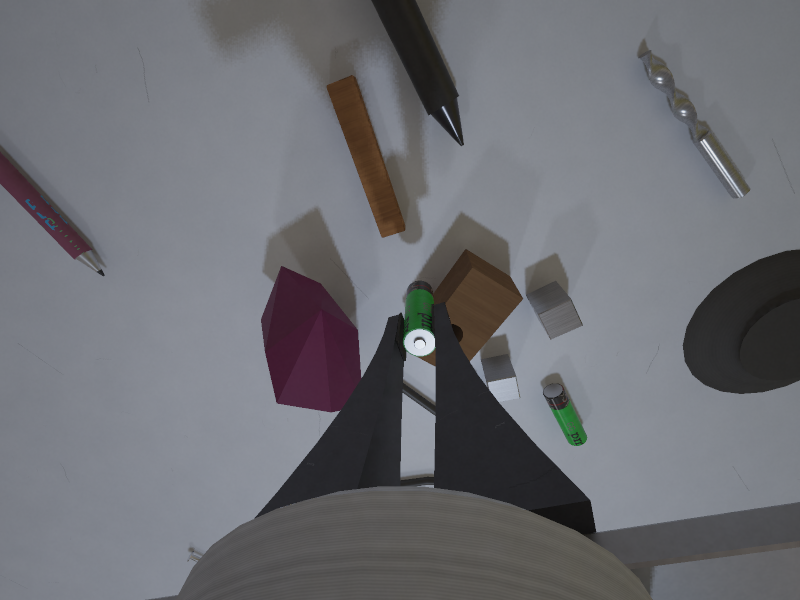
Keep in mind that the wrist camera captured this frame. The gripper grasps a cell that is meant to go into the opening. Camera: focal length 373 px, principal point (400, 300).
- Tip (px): (419, 292)
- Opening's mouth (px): (450, 335)
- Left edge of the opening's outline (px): (437, 336)
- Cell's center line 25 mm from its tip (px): (419, 314)
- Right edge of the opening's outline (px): (463, 334)
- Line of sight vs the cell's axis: 25 deg
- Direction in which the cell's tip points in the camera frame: [0.05, -0.44, 0.90]
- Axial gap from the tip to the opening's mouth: 0.0021 m
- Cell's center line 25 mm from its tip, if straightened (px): (419, 314)
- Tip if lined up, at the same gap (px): (450, 337)
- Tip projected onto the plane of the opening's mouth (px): (419, 290)

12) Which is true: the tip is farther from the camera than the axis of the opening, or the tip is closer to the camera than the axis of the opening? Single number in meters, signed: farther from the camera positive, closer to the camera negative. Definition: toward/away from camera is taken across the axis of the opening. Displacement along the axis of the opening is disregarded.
-0.0292

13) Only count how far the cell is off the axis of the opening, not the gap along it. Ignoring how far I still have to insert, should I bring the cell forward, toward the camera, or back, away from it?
I should bring it back.
